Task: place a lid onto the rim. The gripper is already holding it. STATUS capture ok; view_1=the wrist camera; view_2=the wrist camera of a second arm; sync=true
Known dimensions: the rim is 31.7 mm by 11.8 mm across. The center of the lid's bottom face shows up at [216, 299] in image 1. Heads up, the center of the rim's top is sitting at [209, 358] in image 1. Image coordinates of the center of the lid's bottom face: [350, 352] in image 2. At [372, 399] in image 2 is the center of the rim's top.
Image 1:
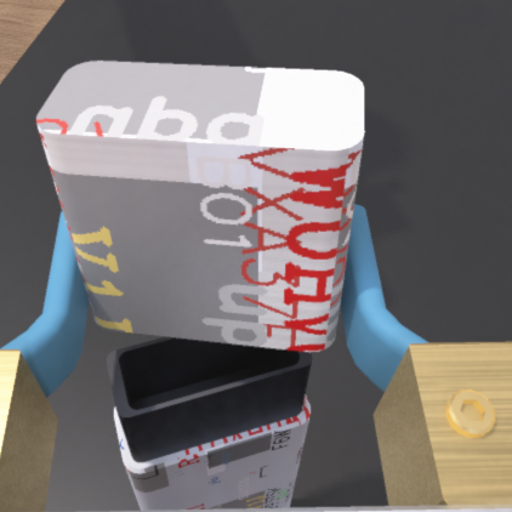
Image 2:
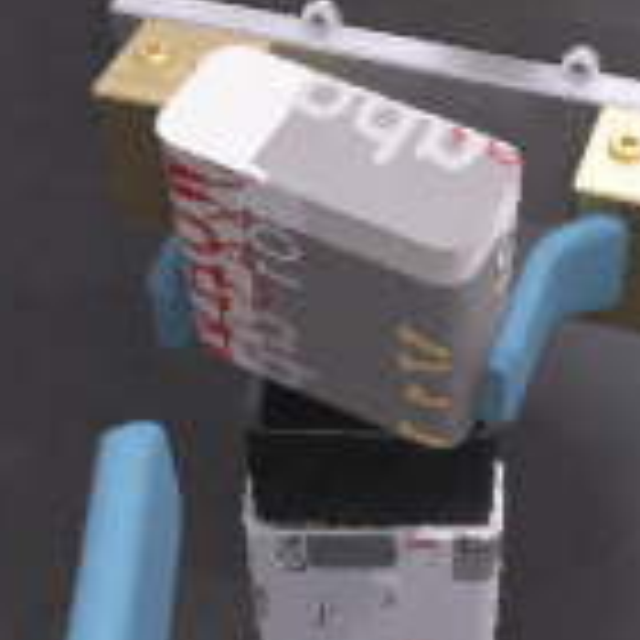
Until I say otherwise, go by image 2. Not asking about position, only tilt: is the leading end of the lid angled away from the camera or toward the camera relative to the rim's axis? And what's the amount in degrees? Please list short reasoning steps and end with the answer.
If it were straight, the lid would be seen about 43° from end-on
It's seen about 37° from end-on
Its rear end leans 43 - 37 = 6° toward the camera, so its leading end points away from the camera
=> Away, 6°

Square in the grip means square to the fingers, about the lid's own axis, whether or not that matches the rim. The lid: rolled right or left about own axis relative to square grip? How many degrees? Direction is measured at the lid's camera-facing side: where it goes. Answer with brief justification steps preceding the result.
Across its leading end, its midline runs from [221, 298] to [484, 409]
Square in the fingers, that would run from [210, 317] to [494, 388]
So it's rolled about 10° left
=> Left, 10°

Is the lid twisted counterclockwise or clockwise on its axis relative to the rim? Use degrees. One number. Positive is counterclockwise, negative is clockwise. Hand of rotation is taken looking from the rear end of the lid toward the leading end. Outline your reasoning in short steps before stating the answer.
Across its leading end, its midline runs from [221, 298] to [484, 409]
Matched to the rim, that would run from [200, 349] to [499, 356]
So it's rolled about 26° clockwise
=> -26

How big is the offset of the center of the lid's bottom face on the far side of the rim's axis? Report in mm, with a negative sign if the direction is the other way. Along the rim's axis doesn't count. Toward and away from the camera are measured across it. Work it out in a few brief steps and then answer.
Image 2: leading end at [350, 352], rim at [372, 399]
Image 1: leading end at [216, 299], rim at [209, 358]
Let g be the gap along the axis, d the offset away from image 2's camera, and s the offset to the right in image 2
s ≈ -2.5 mm
In image 2 it looks 5.6 mm out along the axis: 0.65 g + 0.76 d + 0.01 s = 5.6
In image 1 it looks 8.4 mm out along the axis: 0.48 g - 0.84 d - 0.26 s = 8.4
Solving: g = 11.7 mm, d = -2.6 mm
=> -2.6
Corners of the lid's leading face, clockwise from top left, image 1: [117, 252], [337, 272], [335, 356], [87, 329]
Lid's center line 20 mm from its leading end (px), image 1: [209, 199]
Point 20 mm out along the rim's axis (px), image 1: [205, 285]
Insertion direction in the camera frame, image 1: [0.02, 0.66, 0.75]
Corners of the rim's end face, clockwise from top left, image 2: [250, 361], [498, 367], [499, 438], [241, 432]
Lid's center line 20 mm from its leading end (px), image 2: [343, 240]
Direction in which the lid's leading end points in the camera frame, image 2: [-0.02, 0.54, 0.84]
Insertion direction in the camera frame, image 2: [-0.02, 0.62, 0.78]
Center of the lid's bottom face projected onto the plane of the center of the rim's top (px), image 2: [352, 416]
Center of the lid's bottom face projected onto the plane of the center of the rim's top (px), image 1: [217, 339]

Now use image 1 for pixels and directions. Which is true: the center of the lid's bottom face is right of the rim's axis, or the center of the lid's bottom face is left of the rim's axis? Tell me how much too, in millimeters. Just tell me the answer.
Right, 1.5 mm
